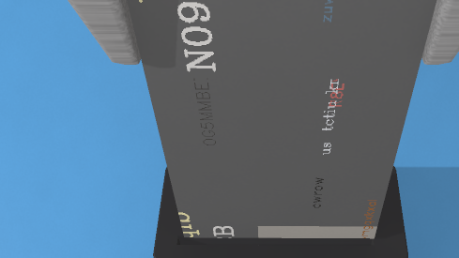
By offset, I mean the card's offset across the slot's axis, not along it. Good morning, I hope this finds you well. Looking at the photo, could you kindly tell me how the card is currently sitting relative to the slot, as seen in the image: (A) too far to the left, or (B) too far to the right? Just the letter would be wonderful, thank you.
B
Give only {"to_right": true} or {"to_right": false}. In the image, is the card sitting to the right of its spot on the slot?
{"to_right": true}
